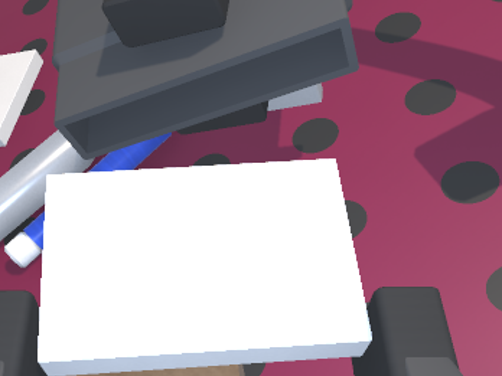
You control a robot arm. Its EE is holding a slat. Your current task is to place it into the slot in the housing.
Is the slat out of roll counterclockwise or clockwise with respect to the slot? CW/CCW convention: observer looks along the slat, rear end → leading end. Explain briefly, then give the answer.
Across its leading end, its midline runs from (51, 185) to (331, 169)
Matched to the slot, that would run from (71, 215) to (331, 134)
So it's rolled about 22° clockwise
Final answer: Clockwise
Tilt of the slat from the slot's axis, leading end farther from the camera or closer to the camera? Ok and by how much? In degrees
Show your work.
If it were straight, the slat would be seen about 50° from end-on
It's seen about 52° from end-on
Its rear end leans 52 - 50 = 2° farther from the camera, so its leading end points closer to the camera
Final answer: Closer, 2°
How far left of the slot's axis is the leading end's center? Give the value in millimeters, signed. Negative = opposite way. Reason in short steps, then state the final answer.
Leading end at (192, 177), slot at (200, 97)
Gap along the axis ≈ 13.5 mm
Pushed straight in, it lands at (189, 123)
Its miss has a component of 11.7 px left
Scale that way ≈ 5.3 px/mm
Offset = 11.7 / 5.3 = 2.2 mm
Final answer: 2.2
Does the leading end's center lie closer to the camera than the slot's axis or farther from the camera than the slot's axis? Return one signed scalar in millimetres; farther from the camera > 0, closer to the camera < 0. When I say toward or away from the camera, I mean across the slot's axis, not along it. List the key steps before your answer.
Leading end at (192, 177), slot at (200, 97)
Gap along the axis ≈ 13.5 mm
Pushed straight in, it lands at (189, 123)
Its miss has a component of 25.0 px farther from the camera
Scale that way ≈ 4.02 px/mm
Offset = 25.0 / 4.02 = 6.2 mm
Final answer: 6.2
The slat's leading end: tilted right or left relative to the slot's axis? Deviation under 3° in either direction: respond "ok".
ok
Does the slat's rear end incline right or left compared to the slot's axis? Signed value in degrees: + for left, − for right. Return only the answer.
-1
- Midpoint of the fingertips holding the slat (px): (203, 322)
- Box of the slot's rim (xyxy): [63, 27, 349, 153]
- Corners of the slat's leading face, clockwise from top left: (46, 174), (335, 157), (328, 181), (55, 197)
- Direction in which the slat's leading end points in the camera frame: [-0.07, -0.90, 0.43]
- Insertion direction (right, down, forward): [-0.04, -0.89, 0.45]
